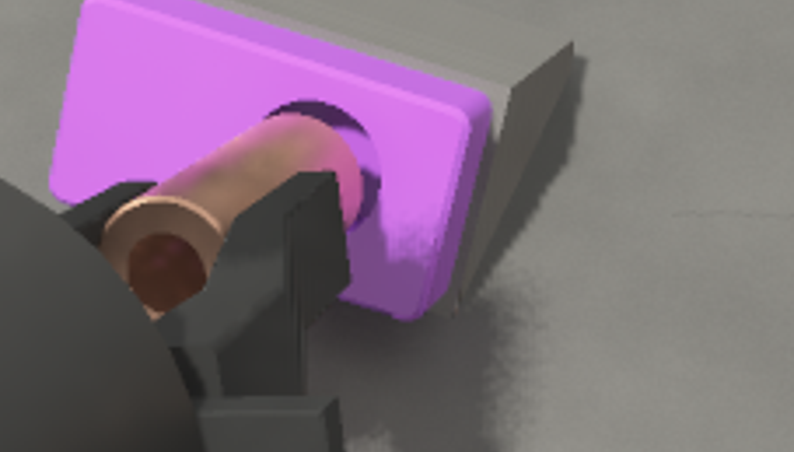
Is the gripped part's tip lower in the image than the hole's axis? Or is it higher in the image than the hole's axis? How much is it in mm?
0 mm
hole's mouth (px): (312, 170)
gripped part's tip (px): (295, 182)
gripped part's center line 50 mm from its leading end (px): (183, 261)
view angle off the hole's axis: 25 deg
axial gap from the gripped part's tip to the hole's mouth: 9 mm
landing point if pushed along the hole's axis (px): (312, 170)
